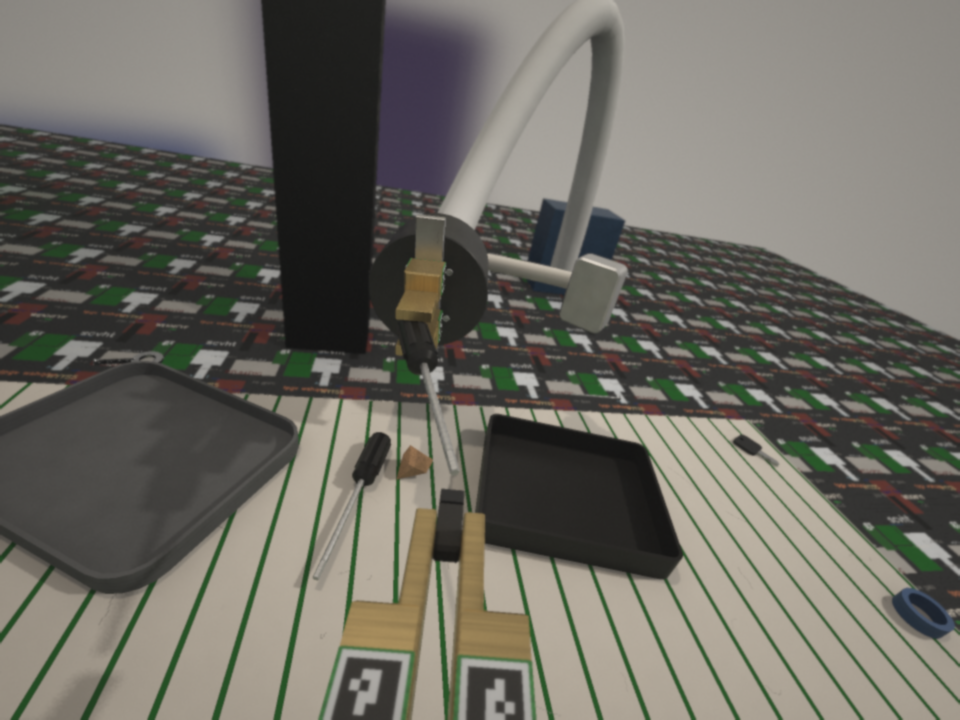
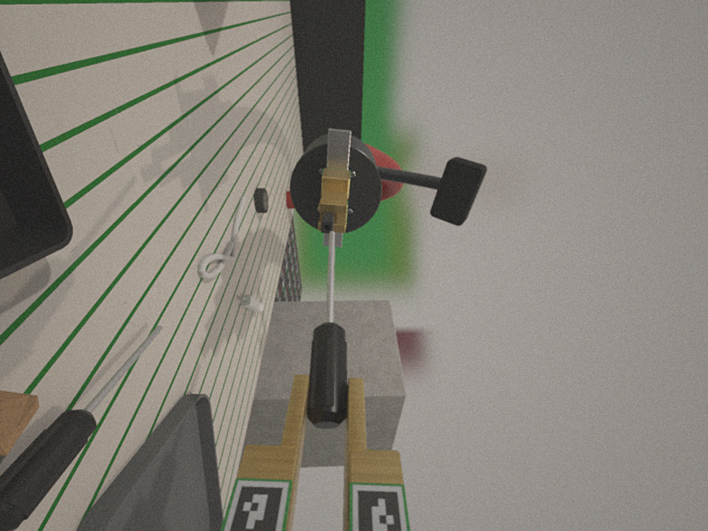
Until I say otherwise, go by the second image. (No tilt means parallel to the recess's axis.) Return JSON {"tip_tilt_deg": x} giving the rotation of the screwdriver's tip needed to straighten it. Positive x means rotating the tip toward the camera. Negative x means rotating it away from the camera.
{"tip_tilt_deg": -17}

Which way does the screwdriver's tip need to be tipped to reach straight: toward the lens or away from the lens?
Away from the lens, by 17°.

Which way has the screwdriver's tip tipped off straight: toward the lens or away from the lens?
Toward the lens, by 17°.

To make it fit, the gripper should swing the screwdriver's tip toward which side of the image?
Right

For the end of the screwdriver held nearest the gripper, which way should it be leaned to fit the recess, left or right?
left

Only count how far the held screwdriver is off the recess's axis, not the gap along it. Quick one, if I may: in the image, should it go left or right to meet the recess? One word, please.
left

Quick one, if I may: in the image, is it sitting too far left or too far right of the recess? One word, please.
right
